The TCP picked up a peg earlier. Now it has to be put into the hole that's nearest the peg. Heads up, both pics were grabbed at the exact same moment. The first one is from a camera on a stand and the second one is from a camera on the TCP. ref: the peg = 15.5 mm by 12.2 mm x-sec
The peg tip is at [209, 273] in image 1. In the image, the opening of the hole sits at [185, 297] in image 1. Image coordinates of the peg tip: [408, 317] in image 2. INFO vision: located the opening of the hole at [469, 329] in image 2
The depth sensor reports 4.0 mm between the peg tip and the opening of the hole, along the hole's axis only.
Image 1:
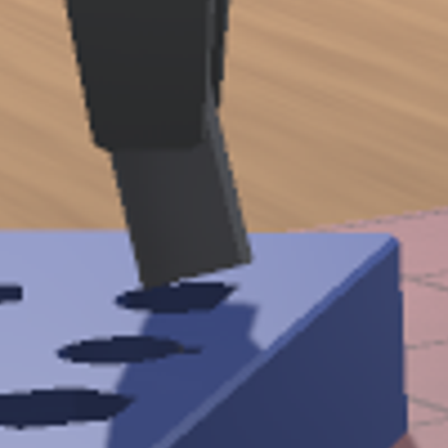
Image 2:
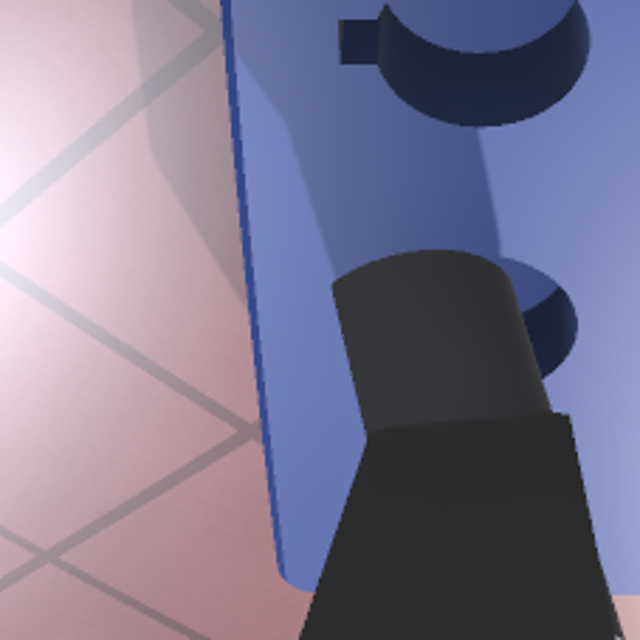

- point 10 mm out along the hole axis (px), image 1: [180, 210]
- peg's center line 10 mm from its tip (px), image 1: [188, 186]
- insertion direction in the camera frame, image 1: [0.05, 0.98, 0.19]
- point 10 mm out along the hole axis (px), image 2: [470, 433]
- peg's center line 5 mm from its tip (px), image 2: [423, 375]
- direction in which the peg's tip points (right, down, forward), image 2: [-0.25, -0.74, 0.63]
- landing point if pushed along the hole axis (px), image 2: [409, 277]
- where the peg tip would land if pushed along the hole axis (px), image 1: [211, 308]
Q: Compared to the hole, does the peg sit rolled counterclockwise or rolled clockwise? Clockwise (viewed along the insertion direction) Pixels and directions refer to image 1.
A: counterclockwise
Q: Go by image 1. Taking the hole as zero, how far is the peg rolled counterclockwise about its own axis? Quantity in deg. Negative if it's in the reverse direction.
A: 10
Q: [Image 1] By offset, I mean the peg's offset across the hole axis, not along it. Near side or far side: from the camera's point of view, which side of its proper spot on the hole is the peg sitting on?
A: Near side
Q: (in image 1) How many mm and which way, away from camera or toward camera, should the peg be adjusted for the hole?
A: 6.6 mm away from the camera.
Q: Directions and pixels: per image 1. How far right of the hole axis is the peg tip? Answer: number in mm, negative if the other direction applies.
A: 2.9
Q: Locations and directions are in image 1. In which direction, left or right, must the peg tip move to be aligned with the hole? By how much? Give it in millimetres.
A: 2.9 mm left
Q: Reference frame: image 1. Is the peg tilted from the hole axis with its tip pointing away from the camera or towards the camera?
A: towards
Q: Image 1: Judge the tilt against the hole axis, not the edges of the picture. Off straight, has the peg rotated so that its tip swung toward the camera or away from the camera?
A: Toward the camera
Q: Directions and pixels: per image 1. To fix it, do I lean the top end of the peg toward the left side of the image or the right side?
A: Right side
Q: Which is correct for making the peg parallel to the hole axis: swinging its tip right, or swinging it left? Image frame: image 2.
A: right
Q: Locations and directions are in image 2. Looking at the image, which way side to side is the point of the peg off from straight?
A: Left
